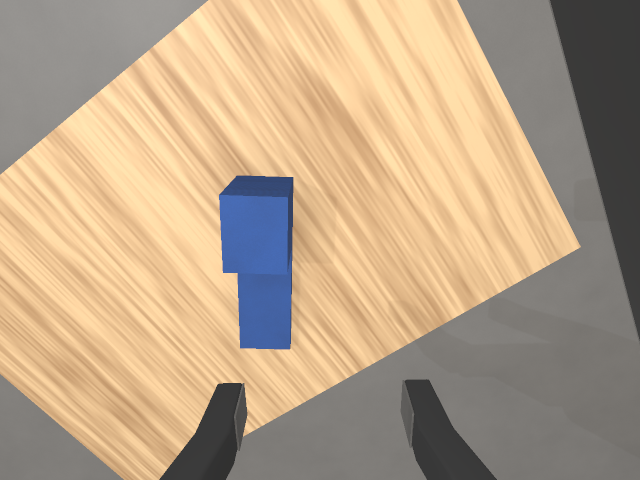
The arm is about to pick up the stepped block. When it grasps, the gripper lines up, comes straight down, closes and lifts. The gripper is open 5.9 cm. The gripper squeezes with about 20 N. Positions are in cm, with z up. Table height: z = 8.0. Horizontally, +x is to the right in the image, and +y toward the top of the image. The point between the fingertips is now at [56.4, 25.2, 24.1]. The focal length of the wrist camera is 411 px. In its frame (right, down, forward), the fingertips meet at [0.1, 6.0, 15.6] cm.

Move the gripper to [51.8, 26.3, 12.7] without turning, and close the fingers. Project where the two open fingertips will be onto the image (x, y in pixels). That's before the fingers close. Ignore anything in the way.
[201, 256] and [294, 254]

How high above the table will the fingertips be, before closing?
4.7 cm

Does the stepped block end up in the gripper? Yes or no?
Yes

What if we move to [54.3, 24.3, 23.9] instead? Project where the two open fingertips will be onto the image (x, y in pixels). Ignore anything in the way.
[192, 414] and [343, 411]

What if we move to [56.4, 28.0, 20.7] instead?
[254, 291] and [391, 288]

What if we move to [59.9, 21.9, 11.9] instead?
[328, 311] and [414, 309]

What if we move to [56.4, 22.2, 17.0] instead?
[269, 352] and [373, 350]

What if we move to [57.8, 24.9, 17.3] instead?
[292, 313] and [401, 311]

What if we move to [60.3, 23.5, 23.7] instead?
[346, 426] and [493, 423]

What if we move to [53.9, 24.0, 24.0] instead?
[183, 422] and [334, 419]
